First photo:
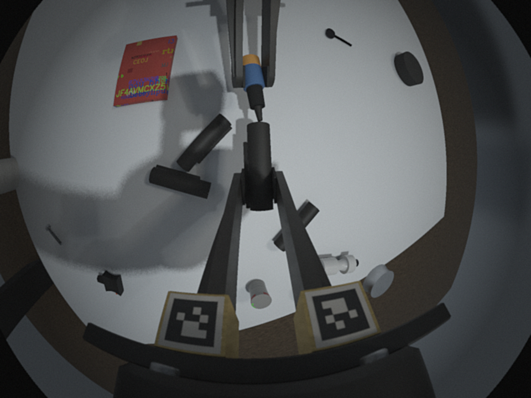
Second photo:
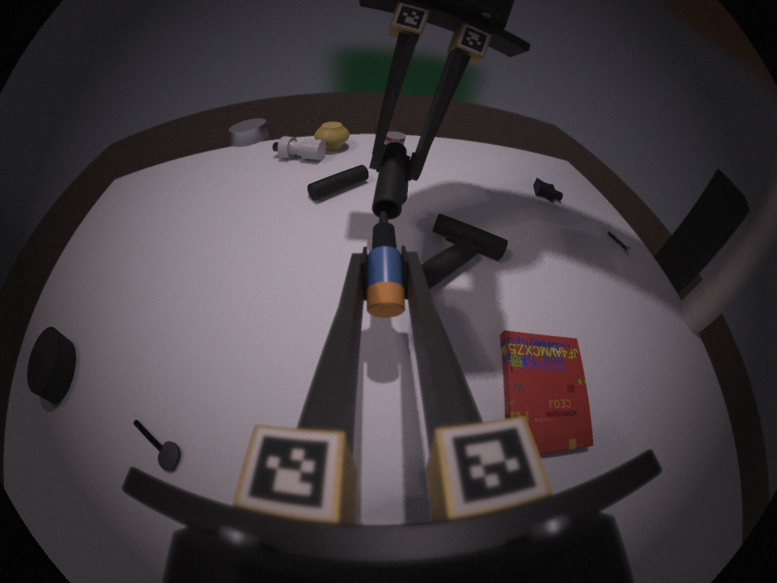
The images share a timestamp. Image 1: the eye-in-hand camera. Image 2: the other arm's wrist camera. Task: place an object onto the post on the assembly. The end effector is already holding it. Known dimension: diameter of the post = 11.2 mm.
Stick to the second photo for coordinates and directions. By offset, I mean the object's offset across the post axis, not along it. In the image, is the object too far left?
No
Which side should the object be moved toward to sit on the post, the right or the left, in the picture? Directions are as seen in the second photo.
left
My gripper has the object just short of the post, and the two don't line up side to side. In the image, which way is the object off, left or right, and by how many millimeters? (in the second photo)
Right, 2 mm
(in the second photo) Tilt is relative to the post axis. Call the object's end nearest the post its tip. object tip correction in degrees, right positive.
7
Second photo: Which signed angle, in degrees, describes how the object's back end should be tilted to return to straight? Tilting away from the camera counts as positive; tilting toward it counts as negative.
-2°
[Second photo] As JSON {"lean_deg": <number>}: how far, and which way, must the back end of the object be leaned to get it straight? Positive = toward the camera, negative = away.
{"lean_deg": 2}
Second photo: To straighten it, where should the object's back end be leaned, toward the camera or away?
It should be leaned toward the camera.
